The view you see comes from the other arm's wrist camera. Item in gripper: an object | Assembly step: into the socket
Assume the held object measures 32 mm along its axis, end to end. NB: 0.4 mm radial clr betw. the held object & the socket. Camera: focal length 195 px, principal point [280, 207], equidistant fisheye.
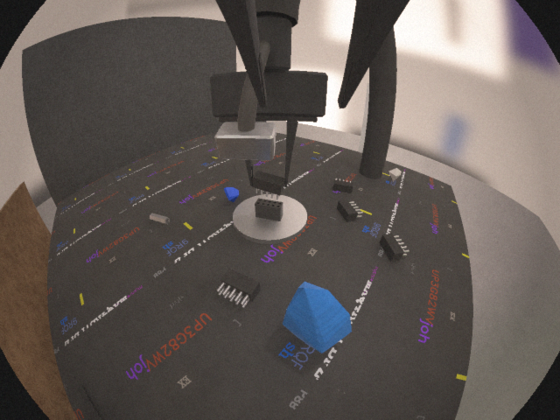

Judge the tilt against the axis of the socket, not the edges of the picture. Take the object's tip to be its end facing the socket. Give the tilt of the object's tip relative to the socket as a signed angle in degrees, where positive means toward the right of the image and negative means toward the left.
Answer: -4.3°
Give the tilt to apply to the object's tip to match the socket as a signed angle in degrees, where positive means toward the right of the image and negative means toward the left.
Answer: +4.3°
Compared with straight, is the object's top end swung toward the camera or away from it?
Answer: The top end is swung toward the camera.
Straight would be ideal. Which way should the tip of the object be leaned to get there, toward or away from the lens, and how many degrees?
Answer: Toward the lens, 13.8°
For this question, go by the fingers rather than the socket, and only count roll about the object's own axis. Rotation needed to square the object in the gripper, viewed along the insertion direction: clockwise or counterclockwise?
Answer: Counterclockwise
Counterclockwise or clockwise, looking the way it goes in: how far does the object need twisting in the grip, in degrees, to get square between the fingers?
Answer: counterclockwise, 15.5 degrees
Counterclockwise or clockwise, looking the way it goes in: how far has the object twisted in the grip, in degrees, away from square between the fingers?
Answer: clockwise, 15.5 degrees
